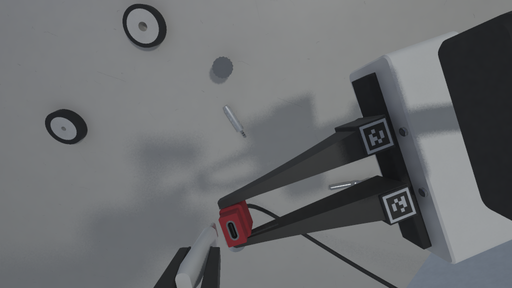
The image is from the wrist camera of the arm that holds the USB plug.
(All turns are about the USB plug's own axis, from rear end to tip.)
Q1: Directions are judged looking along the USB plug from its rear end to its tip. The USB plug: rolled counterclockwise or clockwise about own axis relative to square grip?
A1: counterclockwise
